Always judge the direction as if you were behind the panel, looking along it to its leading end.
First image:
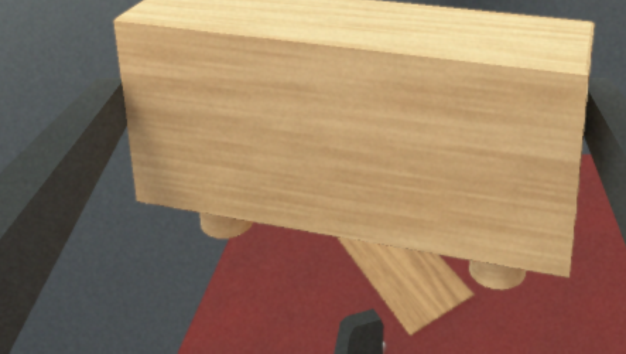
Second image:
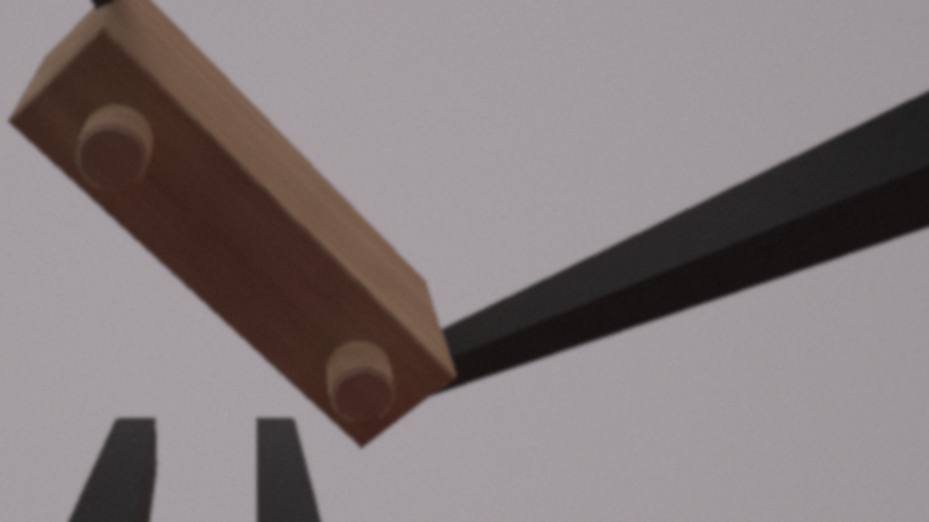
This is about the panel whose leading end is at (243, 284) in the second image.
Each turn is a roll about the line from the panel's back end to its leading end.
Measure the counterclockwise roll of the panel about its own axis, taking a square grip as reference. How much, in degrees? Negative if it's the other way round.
-16

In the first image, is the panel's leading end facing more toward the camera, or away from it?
away

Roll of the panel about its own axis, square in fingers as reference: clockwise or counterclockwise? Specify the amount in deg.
clockwise, 16°
